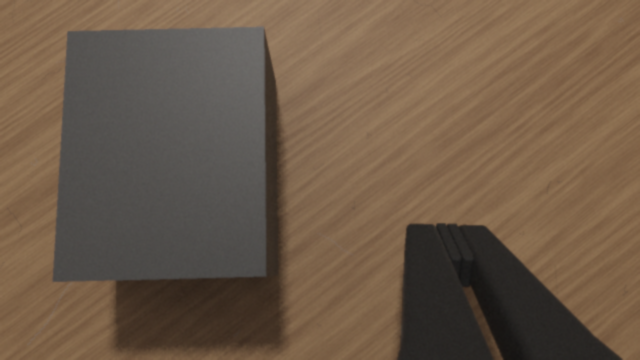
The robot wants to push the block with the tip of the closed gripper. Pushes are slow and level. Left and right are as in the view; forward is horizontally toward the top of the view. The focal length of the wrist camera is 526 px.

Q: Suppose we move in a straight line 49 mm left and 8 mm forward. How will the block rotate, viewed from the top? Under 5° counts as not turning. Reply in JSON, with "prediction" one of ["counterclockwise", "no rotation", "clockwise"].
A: {"prediction": "clockwise"}
